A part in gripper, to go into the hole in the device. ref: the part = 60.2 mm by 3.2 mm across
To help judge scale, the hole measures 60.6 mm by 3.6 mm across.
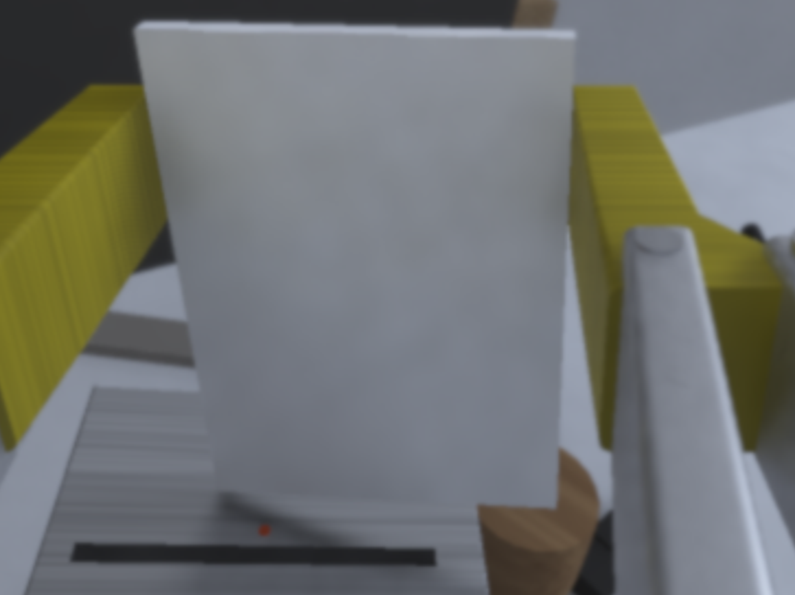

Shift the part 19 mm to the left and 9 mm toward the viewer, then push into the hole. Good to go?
Not yet. Tilt the part's top 13° to the right and 3° toward the viewer, pivoting on its bottom. Twist it 12° anticlockwise, as seen from its top. Then make that move, and push it straight in.
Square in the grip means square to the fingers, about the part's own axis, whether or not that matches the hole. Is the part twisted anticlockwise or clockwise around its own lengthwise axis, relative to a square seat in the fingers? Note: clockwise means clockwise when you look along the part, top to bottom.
Clockwise
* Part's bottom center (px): (386, 493)
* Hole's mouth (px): (262, 554)
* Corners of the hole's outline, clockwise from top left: (74, 542), (435, 548), (436, 566), (69, 562)
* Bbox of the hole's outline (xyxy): [69, 542, 436, 566]
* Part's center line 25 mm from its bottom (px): (379, 383)
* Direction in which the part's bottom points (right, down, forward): [0.00, 0.90, 0.43]
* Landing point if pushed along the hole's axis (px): (379, 525)
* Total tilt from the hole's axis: 13°
